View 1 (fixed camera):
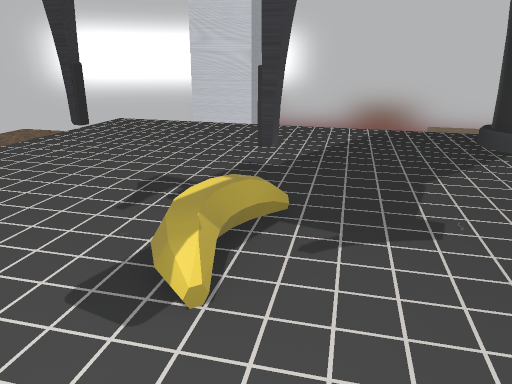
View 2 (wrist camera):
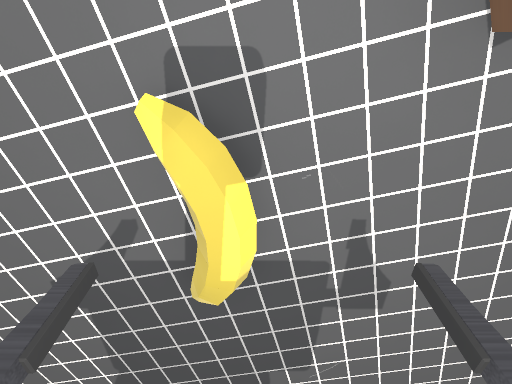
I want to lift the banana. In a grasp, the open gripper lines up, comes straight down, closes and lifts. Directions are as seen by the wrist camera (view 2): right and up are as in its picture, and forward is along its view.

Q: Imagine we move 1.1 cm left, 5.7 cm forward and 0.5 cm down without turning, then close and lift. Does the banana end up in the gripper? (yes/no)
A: yes

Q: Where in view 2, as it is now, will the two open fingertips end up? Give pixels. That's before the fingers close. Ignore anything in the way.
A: (136, 249) and (333, 249)

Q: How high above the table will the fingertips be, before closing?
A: 1.0 cm

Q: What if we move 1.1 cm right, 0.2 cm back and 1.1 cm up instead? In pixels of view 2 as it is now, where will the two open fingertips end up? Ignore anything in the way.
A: (127, 238) and (450, 238)

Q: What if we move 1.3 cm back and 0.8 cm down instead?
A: (73, 306) and (436, 306)
